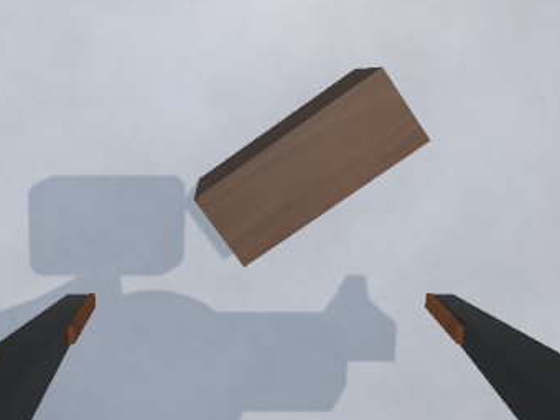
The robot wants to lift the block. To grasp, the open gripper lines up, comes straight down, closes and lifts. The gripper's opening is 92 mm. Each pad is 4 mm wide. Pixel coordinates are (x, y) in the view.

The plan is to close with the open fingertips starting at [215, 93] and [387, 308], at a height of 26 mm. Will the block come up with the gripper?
Yes.
